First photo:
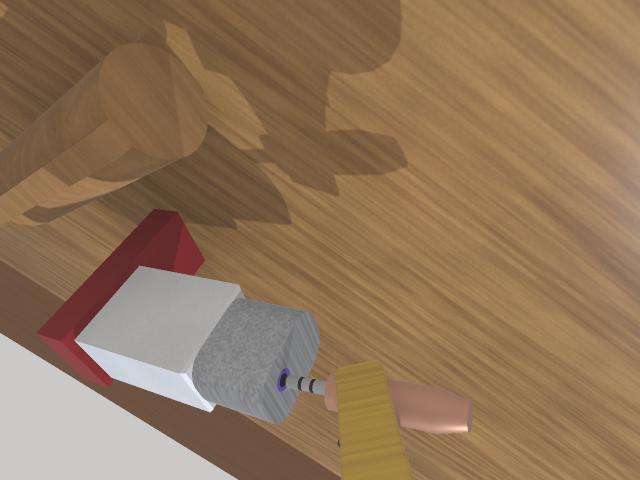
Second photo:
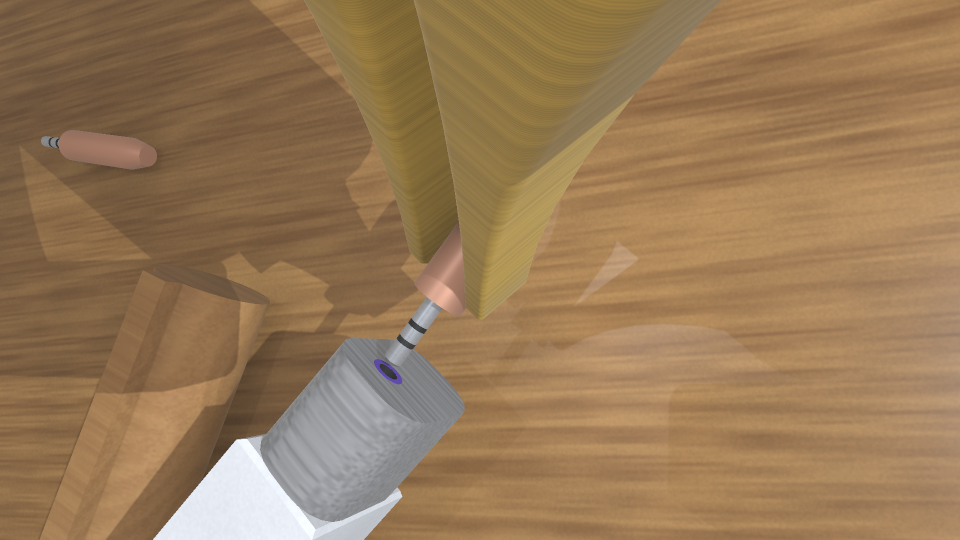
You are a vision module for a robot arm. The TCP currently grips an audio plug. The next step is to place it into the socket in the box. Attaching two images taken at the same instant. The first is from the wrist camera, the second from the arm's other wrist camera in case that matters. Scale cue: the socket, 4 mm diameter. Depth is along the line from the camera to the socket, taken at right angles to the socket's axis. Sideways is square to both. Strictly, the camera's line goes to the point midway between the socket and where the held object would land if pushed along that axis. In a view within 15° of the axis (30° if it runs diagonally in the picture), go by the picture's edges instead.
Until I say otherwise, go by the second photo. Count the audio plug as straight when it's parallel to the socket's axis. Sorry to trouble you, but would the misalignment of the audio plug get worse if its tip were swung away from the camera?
No
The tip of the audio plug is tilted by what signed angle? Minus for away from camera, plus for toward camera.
+4°
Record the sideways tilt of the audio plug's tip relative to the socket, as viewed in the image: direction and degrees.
Right, 4°
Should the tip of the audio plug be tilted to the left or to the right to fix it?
The tip should be tilted to the left.
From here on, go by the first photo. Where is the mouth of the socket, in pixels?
[283, 379]
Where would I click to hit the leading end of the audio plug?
[287, 380]
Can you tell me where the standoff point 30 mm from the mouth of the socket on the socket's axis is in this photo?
[388, 409]
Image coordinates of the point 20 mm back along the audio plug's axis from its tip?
[355, 394]
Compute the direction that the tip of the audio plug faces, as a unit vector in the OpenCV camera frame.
[-0.88, -0.02, 0.48]
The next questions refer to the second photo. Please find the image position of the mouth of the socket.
[388, 371]
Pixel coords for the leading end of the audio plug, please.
[391, 362]
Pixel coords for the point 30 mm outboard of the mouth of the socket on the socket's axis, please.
[497, 244]
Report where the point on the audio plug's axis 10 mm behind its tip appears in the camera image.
[423, 317]
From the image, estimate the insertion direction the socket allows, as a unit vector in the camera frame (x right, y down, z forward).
[-0.65, 0.75, 0.13]
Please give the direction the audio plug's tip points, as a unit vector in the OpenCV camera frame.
[-0.59, 0.81, 0.07]
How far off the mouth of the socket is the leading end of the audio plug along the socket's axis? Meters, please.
0.0017 m
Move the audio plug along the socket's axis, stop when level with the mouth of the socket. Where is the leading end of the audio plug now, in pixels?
[385, 369]
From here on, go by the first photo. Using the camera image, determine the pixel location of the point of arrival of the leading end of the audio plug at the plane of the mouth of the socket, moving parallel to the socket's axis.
[282, 379]
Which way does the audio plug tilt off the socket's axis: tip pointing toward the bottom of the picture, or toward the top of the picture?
Down
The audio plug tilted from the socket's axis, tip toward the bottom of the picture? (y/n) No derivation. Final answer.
Yes
